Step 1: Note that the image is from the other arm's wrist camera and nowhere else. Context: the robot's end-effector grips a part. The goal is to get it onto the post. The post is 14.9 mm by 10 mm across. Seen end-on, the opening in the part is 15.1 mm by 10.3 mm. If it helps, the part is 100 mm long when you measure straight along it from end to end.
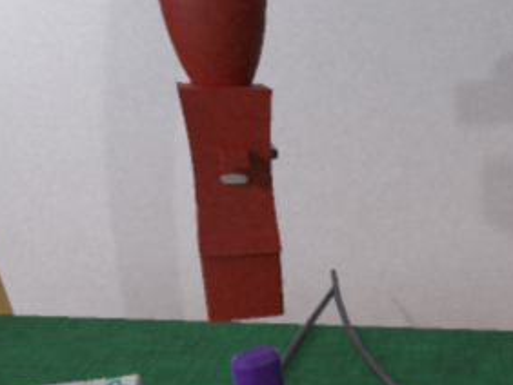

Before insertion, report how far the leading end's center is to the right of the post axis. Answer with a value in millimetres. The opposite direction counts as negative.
-1.2
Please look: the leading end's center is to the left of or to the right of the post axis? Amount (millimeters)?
Left, 1.2 mm
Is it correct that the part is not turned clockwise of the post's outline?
No
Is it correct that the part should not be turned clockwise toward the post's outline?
Yes
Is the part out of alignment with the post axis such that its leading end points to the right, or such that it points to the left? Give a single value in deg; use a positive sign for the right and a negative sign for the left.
-2.4
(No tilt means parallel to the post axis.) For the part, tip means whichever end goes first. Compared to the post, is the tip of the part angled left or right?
Left.
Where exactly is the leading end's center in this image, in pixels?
(244, 308)
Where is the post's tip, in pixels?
(255, 352)
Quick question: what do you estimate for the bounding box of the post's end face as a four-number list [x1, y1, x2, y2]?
[237, 345, 272, 359]
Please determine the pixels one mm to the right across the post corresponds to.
3.5
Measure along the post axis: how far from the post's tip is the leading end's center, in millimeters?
13.5 mm
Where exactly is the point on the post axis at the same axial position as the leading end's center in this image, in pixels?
(249, 310)
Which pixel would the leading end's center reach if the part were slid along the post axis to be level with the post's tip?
(250, 350)
